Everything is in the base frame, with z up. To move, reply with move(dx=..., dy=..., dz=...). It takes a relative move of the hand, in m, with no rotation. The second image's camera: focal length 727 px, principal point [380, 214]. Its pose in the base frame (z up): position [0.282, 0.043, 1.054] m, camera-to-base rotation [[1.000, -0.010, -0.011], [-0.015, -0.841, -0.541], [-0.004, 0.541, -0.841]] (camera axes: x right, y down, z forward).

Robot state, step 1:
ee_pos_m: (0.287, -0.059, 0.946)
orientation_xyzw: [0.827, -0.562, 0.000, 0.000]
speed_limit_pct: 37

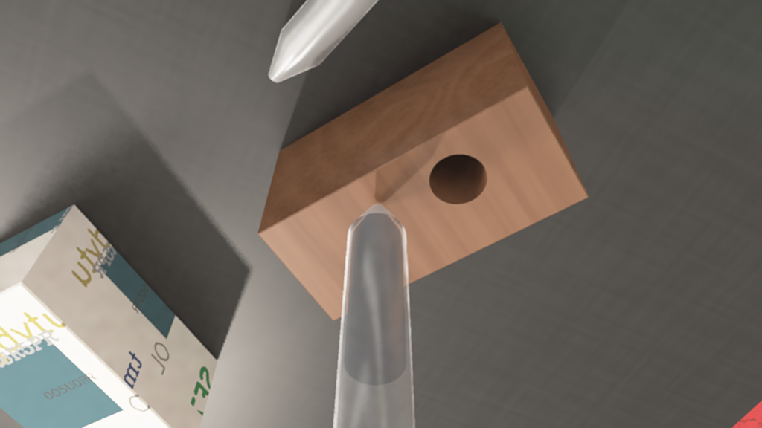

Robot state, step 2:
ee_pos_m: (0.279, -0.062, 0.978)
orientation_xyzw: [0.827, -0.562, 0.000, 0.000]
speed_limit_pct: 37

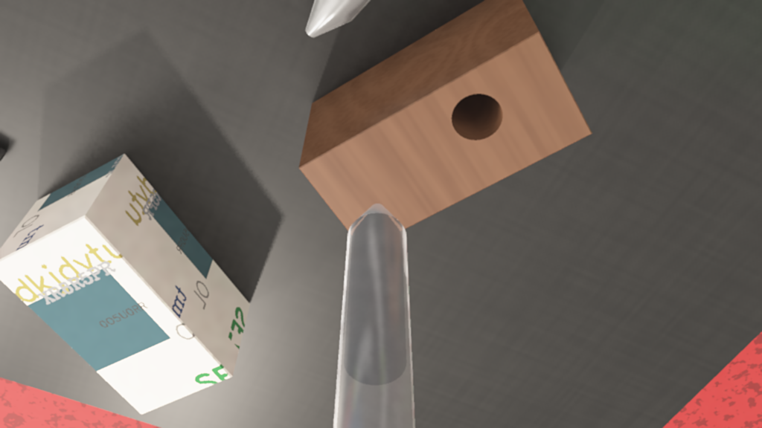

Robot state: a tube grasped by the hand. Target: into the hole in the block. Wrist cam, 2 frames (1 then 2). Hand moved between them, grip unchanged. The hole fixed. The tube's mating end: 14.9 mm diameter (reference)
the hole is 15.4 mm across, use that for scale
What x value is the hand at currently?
0.279
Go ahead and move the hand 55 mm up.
move(dx=0.000, dy=0.000, dz=0.055)
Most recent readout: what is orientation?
[0.827, -0.562, 0.000, 0.000]
